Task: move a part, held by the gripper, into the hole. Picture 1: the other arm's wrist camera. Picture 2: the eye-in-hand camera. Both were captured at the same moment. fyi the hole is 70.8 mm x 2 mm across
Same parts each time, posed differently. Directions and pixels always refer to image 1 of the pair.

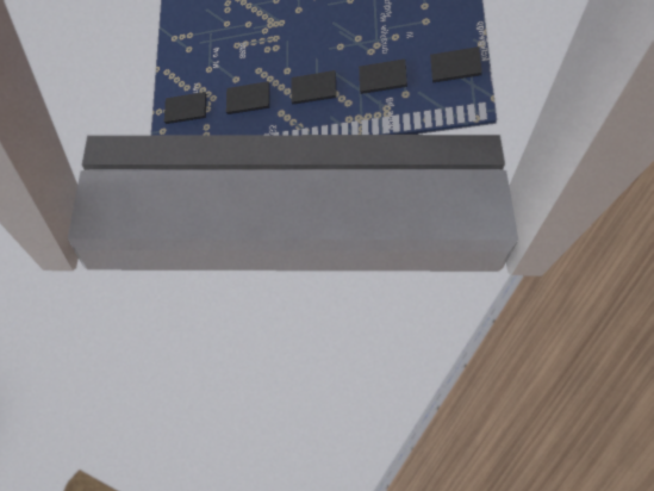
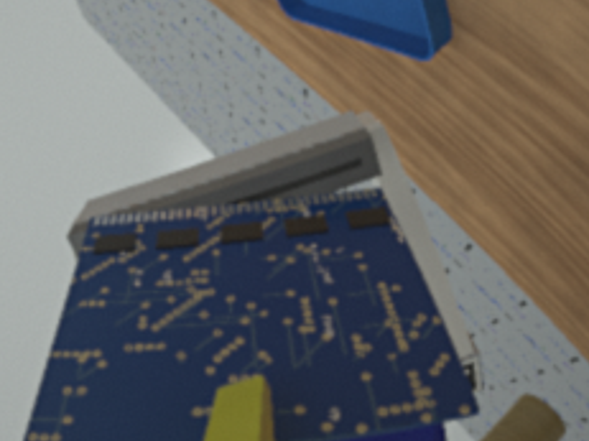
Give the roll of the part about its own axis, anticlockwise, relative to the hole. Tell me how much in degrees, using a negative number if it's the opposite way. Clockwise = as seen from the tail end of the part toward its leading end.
-14

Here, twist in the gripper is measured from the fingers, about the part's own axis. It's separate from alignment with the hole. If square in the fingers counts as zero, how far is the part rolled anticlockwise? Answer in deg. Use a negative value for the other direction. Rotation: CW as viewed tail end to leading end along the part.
-19

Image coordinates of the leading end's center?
(311,147)

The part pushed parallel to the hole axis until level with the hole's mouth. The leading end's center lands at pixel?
(311,152)

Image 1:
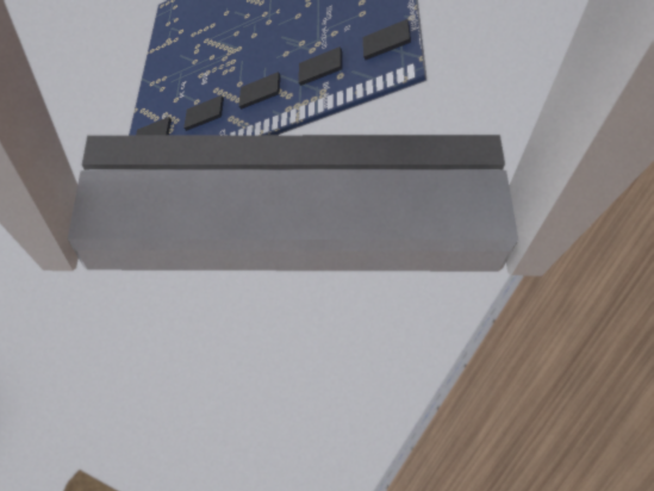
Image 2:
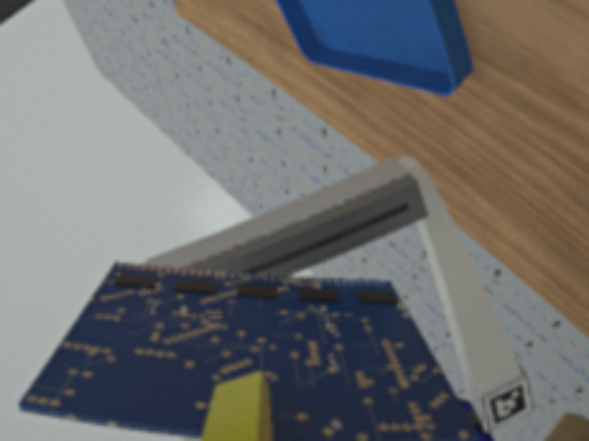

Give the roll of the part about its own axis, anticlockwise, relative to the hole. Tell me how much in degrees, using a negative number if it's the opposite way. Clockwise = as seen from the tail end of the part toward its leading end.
-27

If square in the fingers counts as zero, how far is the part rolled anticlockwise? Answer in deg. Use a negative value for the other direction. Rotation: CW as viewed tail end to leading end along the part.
-28

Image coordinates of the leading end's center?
(255,140)

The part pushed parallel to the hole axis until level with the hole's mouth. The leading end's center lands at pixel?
(255,151)

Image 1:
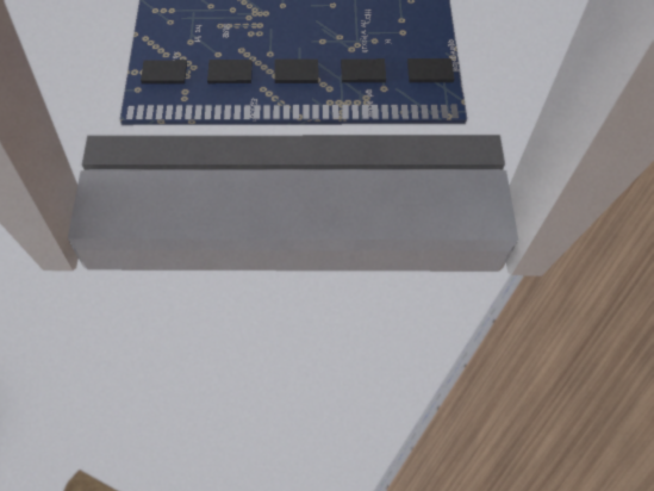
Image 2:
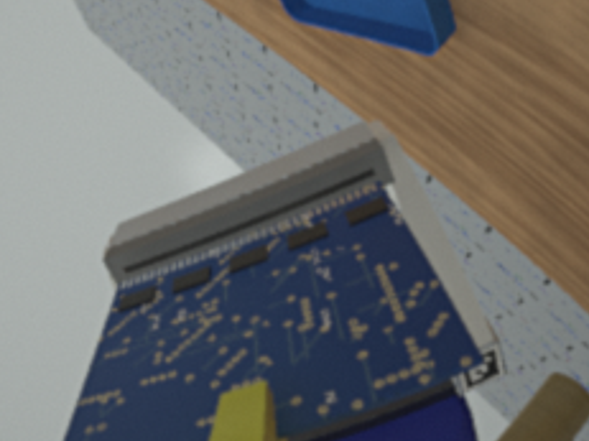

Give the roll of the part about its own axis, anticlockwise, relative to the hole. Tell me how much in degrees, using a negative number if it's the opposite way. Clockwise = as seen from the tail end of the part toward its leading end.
0

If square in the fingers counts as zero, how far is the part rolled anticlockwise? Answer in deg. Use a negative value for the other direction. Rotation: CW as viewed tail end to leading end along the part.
0

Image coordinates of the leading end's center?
(292,122)

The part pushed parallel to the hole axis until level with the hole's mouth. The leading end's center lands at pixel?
(291,152)

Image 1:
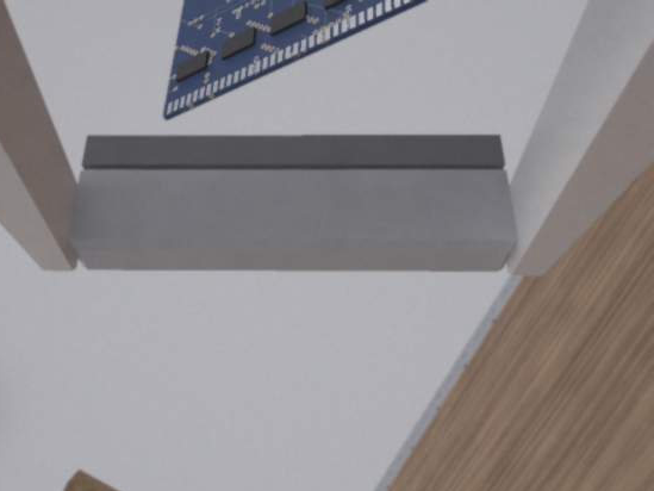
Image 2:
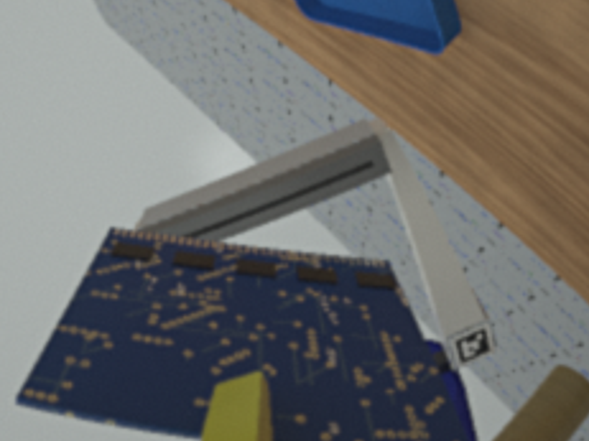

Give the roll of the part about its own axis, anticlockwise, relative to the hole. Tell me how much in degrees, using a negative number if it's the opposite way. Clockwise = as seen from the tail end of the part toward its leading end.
-31

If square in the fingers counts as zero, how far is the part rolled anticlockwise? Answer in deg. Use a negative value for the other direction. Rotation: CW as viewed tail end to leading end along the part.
-31

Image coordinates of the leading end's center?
(286,63)

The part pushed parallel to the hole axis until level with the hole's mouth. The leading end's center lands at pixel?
(284,161)
